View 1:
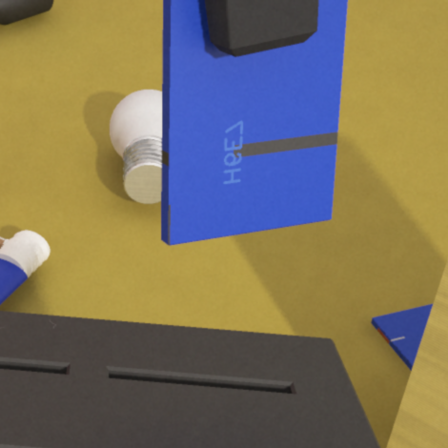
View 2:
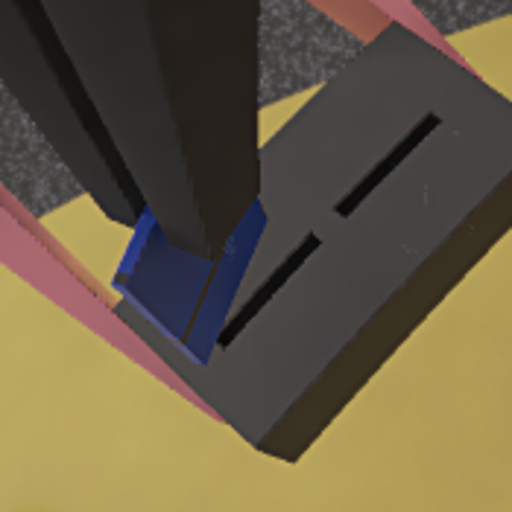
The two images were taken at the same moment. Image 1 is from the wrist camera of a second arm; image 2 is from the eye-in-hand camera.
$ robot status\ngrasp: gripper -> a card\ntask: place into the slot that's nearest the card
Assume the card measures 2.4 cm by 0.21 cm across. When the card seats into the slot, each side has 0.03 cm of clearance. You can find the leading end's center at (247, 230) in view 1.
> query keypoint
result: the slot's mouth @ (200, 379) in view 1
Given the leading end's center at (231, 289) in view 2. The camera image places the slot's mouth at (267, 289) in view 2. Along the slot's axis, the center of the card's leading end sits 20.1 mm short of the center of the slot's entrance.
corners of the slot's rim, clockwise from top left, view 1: (108, 367), (290, 383), (293, 392), (108, 376)
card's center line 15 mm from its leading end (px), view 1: (252, 117)
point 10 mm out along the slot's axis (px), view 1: (209, 312)
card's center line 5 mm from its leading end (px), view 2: (222, 277)
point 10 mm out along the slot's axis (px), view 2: (250, 271)
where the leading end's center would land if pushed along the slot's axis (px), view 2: (268, 323)
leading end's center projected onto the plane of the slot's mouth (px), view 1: (228, 367)

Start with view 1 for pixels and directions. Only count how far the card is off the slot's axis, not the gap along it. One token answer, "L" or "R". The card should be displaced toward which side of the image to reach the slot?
L

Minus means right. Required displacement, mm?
3.5 mm

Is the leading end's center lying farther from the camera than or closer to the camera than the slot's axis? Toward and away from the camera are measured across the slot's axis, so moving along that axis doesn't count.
farther

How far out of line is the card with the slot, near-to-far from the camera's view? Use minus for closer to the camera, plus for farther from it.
+4.9 mm

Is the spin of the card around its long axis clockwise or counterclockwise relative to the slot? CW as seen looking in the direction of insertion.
counterclockwise

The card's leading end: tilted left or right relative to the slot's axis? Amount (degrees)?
5.4° right

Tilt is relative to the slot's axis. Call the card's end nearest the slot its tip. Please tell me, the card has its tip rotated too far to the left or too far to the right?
Too far to the right.

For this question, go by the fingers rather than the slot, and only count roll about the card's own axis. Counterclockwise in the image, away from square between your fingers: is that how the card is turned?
Yes

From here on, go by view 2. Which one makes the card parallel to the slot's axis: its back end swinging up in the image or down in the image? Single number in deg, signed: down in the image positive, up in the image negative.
4.0
